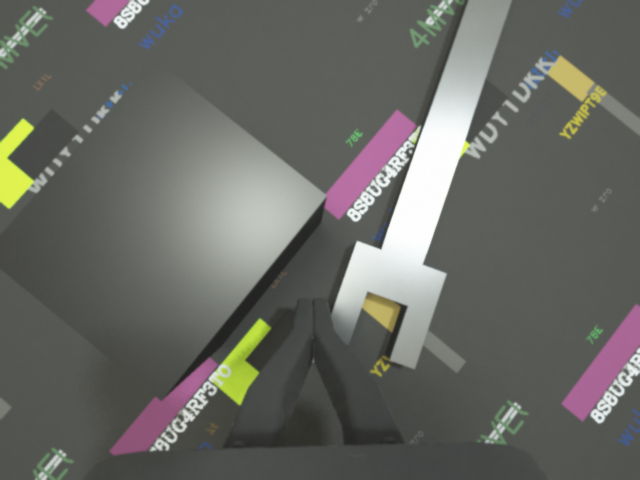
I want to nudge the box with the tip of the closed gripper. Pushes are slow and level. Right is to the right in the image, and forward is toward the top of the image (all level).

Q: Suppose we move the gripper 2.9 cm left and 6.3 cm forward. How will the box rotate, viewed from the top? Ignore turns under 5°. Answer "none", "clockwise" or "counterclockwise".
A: counterclockwise

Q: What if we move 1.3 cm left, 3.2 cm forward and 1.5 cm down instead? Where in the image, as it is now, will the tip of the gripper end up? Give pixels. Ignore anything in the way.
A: (287, 248)
